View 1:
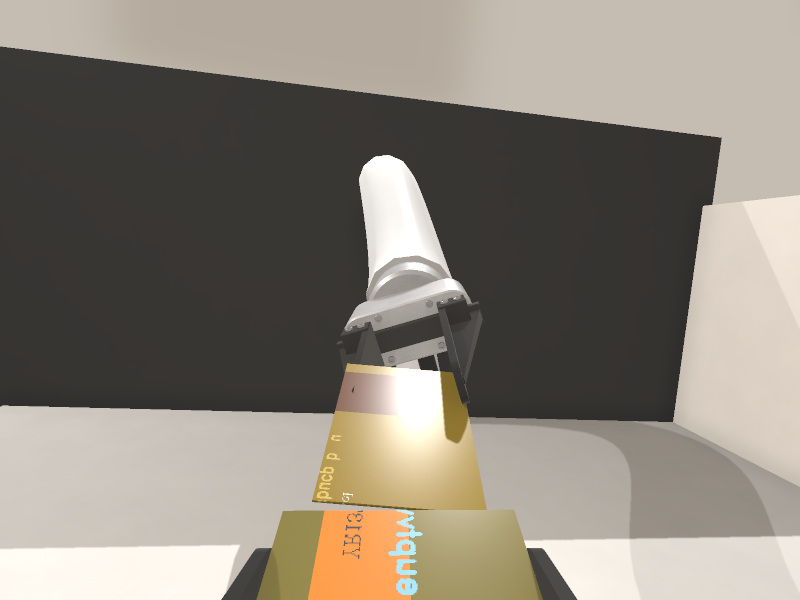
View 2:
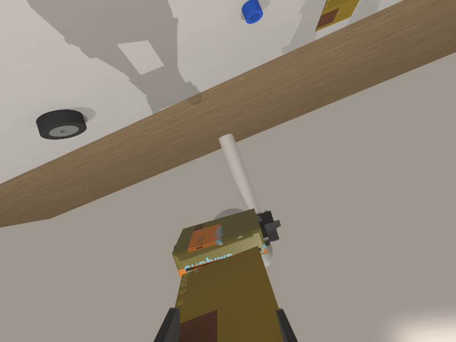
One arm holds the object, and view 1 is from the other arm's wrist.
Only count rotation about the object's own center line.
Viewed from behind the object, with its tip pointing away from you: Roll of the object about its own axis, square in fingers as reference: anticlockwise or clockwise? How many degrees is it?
anticlockwise, 22 deg

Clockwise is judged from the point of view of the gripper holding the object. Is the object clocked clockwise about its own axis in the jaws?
no

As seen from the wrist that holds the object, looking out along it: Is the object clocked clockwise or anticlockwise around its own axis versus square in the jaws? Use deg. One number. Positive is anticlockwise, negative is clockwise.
22
